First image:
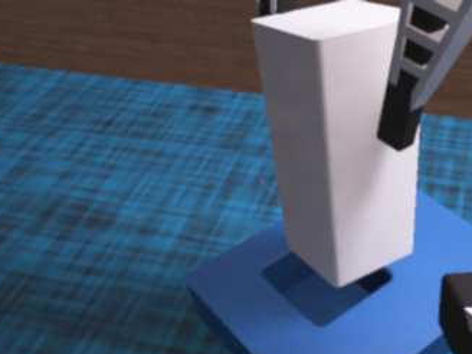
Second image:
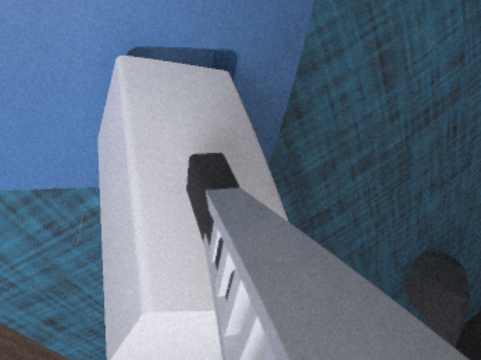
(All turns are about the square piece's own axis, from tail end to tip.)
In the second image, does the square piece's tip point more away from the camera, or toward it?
away

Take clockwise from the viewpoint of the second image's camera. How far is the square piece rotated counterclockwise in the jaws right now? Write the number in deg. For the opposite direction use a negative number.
-12

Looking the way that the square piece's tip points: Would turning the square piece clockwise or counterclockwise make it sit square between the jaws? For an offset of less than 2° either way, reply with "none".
counterclockwise

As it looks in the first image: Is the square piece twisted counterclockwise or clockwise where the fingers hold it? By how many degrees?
12° clockwise
